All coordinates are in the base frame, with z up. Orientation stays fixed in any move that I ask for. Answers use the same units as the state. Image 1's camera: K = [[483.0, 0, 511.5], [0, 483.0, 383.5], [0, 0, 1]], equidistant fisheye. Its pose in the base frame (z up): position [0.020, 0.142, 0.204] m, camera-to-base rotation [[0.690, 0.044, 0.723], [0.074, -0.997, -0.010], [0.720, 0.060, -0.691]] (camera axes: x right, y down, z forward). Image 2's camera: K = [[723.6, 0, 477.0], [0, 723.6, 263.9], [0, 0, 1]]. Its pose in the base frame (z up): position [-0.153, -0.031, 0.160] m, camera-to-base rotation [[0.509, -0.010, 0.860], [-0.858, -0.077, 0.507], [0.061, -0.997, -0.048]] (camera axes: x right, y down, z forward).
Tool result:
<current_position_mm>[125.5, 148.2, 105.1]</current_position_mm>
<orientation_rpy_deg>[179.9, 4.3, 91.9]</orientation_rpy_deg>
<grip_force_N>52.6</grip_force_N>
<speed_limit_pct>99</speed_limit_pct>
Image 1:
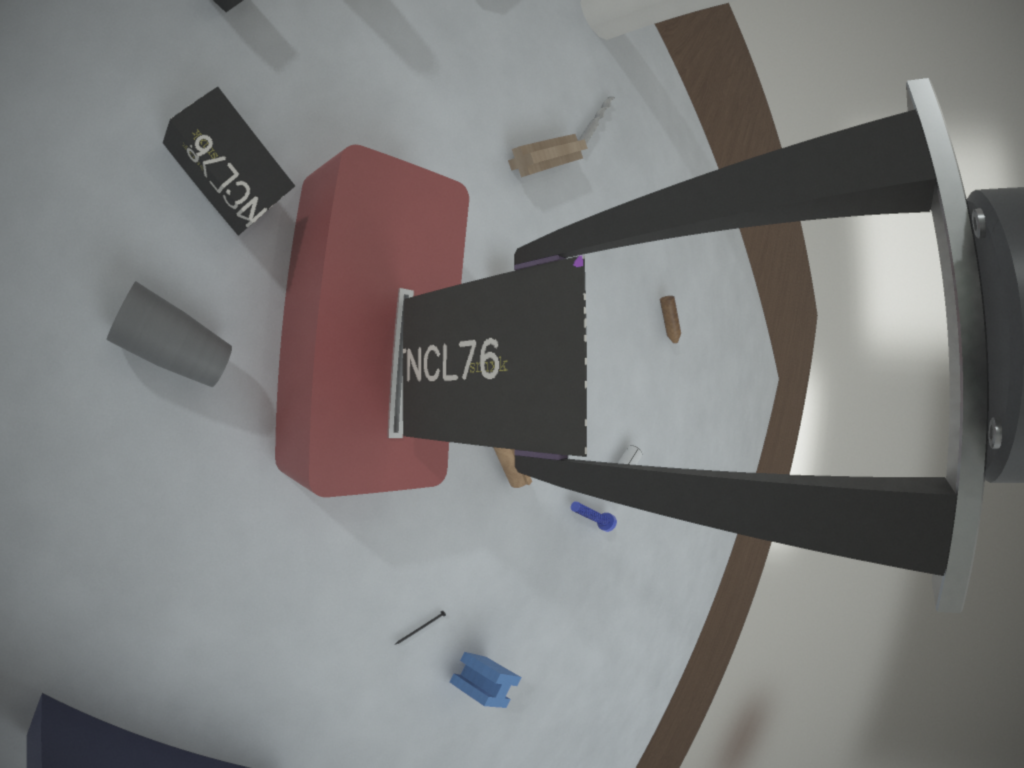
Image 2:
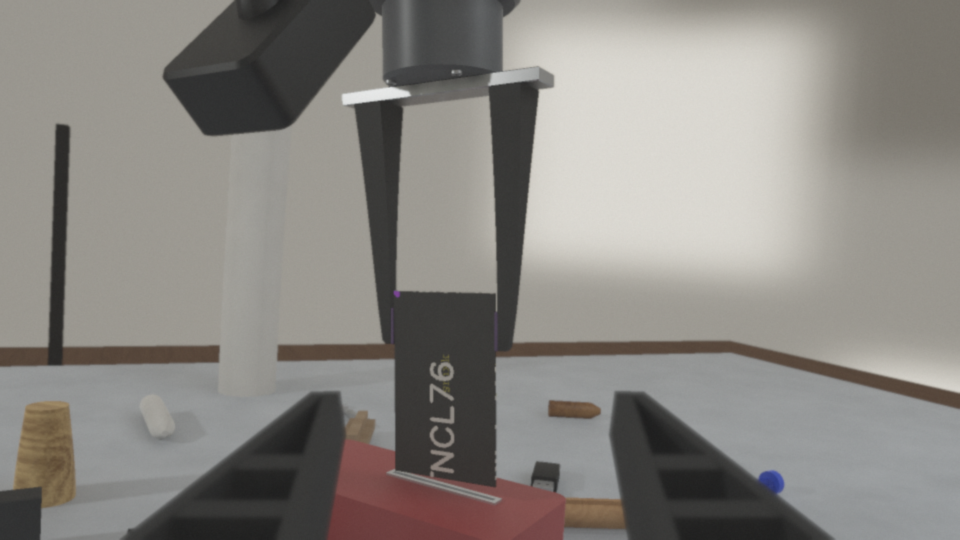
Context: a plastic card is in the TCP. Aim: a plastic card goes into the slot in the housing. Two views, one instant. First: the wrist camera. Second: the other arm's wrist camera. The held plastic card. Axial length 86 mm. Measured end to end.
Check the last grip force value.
52.6 N

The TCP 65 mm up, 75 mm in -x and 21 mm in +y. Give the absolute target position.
[50.5, 169.2, 170.1]
